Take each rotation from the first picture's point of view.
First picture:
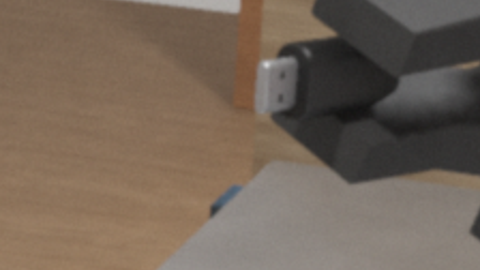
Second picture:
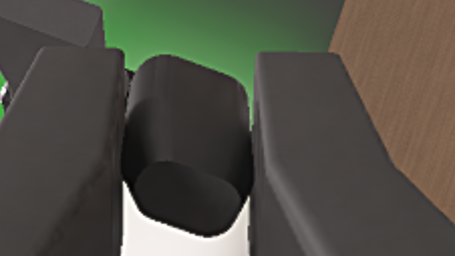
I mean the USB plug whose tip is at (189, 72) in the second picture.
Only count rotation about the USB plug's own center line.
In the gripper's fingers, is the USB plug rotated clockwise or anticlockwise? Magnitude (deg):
20.0° anticlockwise
